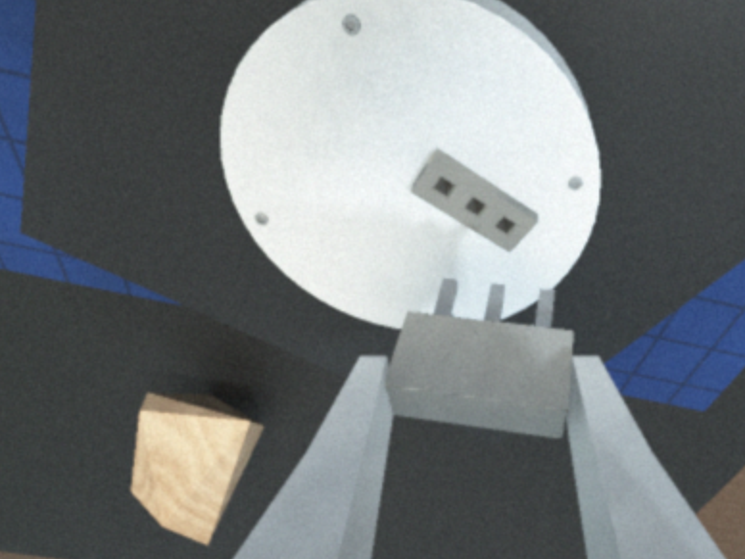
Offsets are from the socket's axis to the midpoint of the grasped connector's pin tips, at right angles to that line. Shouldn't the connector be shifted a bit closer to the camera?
No
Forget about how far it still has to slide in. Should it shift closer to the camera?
No
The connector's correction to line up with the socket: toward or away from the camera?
Away
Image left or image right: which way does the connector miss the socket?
Image right
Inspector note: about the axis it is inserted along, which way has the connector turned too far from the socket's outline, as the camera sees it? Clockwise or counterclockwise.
counterclockwise
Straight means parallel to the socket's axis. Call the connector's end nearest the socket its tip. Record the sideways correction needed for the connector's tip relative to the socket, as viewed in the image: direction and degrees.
Left, 5.3°
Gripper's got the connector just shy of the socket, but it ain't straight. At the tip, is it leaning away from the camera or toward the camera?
Toward
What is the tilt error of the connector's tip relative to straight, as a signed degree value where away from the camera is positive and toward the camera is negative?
-9.2°
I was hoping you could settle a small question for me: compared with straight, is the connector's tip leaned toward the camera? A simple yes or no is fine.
Yes
